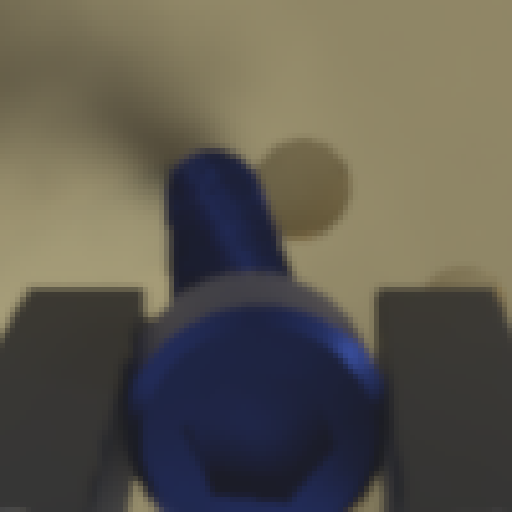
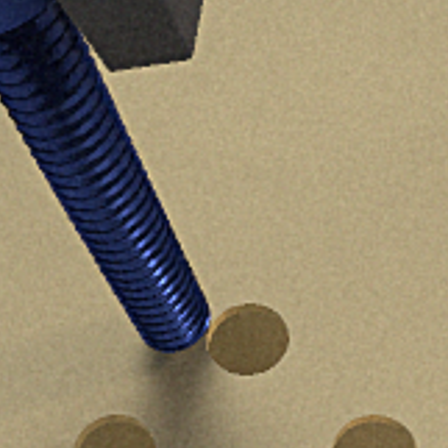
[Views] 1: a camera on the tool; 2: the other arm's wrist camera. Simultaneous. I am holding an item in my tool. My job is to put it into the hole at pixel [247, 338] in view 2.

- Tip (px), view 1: (213, 194)
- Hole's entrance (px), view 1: (300, 190)
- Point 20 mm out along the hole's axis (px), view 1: (344, 229)
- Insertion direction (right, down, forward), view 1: [-0.25, -0.22, 0.94]
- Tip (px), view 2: (175, 321)
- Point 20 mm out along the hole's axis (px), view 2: (236, 268)
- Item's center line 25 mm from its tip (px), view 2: (124, 226)
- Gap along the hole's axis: 3 mm
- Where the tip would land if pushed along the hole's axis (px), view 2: (177, 330)
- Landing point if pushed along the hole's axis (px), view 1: (210, 190)

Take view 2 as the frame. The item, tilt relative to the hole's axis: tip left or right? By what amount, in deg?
8 deg right

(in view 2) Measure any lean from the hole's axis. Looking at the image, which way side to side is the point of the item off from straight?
Right

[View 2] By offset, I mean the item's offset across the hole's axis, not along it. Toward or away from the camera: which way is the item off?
Away from the camera

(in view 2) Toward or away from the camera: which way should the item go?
Toward the camera

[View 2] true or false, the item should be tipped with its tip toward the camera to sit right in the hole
false

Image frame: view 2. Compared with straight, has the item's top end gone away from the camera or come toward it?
Away
